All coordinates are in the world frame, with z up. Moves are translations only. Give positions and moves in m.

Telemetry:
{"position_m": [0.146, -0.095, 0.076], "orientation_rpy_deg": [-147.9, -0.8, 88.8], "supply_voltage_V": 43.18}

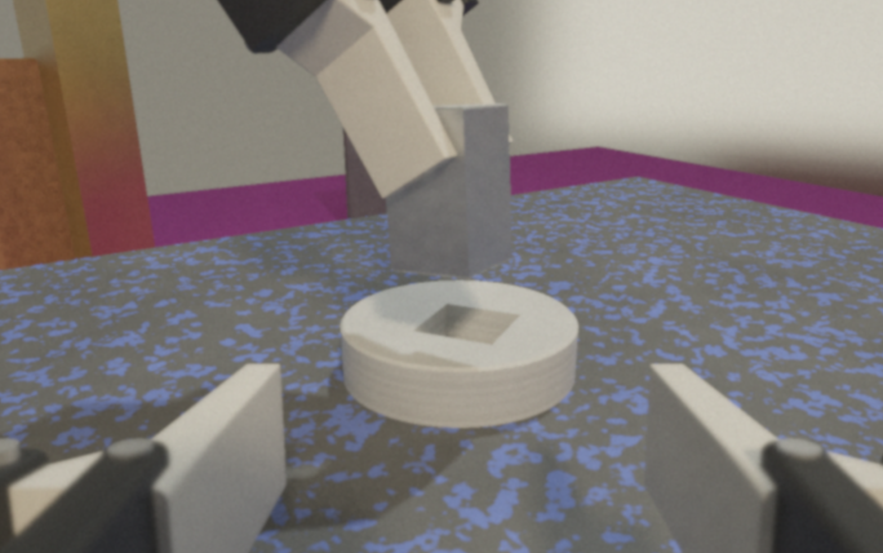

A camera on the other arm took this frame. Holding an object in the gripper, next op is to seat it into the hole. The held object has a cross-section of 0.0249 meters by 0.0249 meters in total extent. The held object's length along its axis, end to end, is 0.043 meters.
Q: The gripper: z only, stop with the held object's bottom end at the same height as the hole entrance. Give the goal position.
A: [0.146, -0.095, 0.047]
